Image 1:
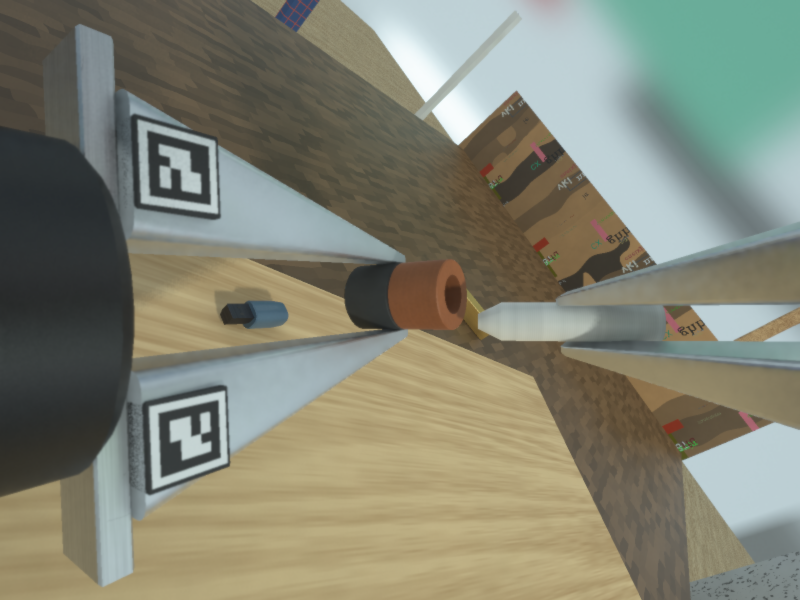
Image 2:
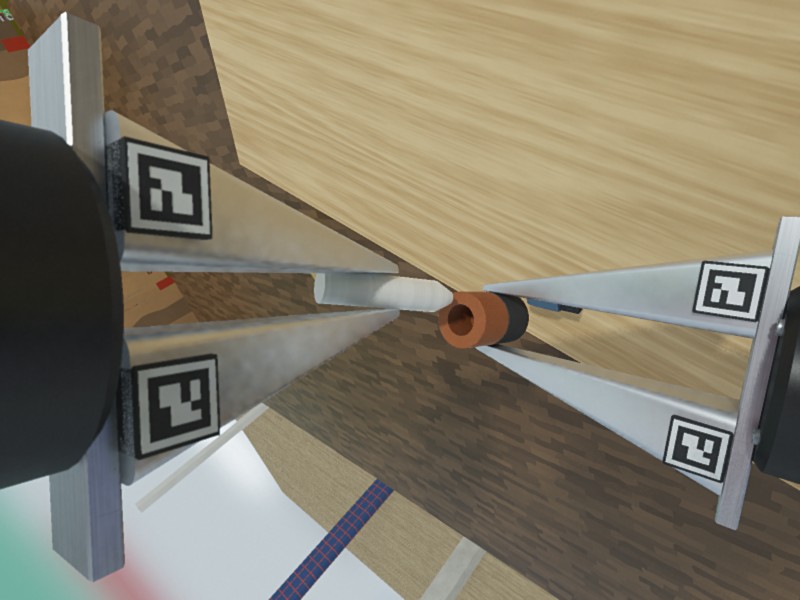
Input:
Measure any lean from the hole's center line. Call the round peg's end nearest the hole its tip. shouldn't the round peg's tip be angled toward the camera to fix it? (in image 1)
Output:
no
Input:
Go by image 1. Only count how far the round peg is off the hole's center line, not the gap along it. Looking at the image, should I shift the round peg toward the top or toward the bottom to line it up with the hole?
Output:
Shift it toward the top of the image.
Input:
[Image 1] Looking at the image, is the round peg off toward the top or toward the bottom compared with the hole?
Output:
It's off toward the bottom of the image.
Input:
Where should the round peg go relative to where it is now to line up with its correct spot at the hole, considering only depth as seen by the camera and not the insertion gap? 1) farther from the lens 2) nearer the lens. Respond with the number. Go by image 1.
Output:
2
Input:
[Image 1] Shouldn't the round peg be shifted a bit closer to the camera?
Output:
Yes
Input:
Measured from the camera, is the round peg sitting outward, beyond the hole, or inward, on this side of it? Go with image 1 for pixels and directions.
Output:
Outward
